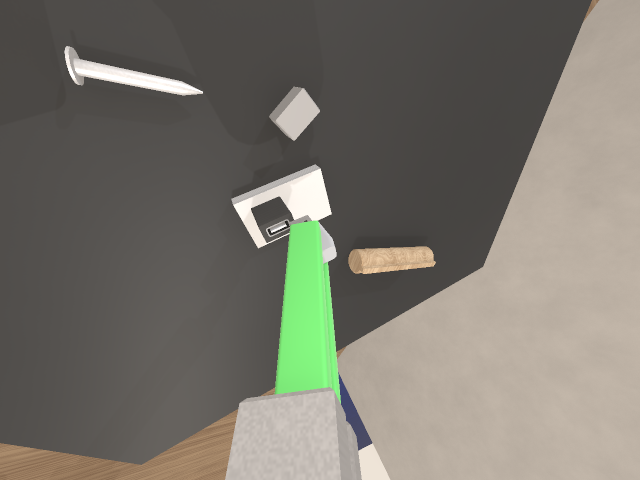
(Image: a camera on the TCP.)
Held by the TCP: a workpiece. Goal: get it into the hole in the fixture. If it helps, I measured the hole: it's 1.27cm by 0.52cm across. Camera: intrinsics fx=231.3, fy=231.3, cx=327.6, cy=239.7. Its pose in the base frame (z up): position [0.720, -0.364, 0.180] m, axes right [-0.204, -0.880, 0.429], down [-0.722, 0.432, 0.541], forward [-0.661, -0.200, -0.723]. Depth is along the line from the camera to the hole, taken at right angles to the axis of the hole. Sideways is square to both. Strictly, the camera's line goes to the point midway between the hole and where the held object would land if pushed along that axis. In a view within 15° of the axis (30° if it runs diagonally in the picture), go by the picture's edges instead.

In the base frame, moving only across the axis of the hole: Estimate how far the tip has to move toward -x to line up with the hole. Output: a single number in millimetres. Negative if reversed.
-0.5

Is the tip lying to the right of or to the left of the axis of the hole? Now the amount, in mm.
12.2 mm right

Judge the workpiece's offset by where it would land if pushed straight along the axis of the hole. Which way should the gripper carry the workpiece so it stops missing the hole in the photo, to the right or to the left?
It should carry it to the left.

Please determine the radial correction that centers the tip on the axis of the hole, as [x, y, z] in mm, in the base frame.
[0.5, 12.4, 0.0]

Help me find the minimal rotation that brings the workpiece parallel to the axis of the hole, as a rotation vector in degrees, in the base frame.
[0, 0, 0]

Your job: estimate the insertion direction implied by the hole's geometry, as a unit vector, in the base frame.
[0.00, 0.00, -1.00]

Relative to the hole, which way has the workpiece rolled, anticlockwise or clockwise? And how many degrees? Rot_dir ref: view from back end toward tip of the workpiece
2° clockwise

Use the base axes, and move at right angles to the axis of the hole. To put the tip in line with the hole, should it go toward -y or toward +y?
+y

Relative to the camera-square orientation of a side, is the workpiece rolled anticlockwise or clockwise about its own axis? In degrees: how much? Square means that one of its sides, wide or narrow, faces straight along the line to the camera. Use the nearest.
15° clockwise
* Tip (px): (299, 221)
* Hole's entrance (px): (278, 228)
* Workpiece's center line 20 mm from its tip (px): (312, 239)
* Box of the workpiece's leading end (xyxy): [288, 214, 309, 228]
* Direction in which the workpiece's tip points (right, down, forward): [-0.43, -0.54, 0.72]
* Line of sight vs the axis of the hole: 35°
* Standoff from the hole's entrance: 1.7 mm
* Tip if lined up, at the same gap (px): (279, 229)
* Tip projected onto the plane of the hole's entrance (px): (298, 220)
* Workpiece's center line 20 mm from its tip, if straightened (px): (312, 239)
